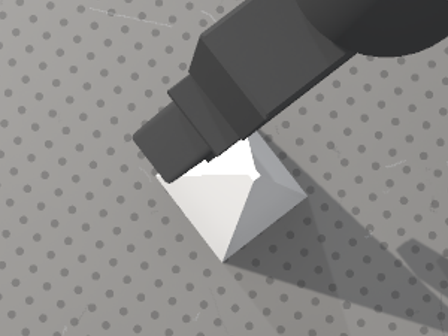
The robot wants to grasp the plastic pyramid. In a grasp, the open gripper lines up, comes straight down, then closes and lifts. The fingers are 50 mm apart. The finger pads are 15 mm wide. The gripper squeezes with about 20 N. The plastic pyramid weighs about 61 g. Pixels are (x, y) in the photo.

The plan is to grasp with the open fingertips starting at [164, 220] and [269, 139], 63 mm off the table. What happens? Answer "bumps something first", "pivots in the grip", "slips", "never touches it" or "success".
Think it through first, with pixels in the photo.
Way in: clear.
The fingers overlap it by 21 mm from their tips.
Width at the pads: 14 mm
Once gripped, the pads press on it about 15° from head-on.
Weight: about 61 g
Center of mass: [236, 183], 3 mm horizontally from the middle of where it's gripped
The pads can hold that.
Answer: success
